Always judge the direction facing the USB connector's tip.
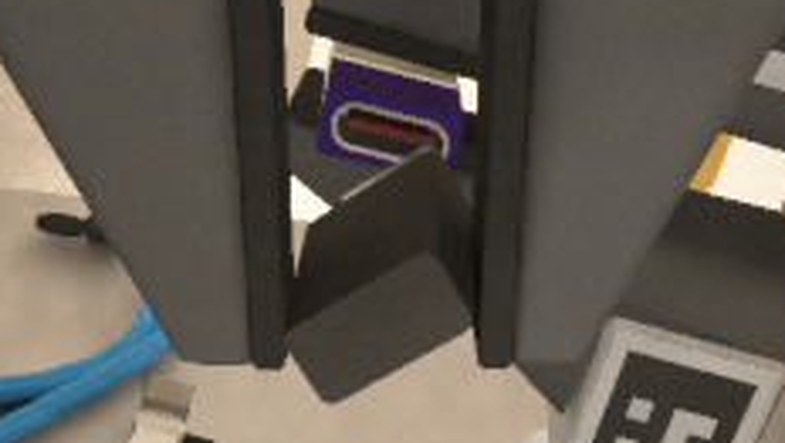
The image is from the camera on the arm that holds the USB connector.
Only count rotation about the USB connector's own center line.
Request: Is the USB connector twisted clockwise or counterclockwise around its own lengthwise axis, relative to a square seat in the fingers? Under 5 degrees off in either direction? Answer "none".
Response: clockwise
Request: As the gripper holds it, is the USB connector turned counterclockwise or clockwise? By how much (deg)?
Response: clockwise, 31 degrees
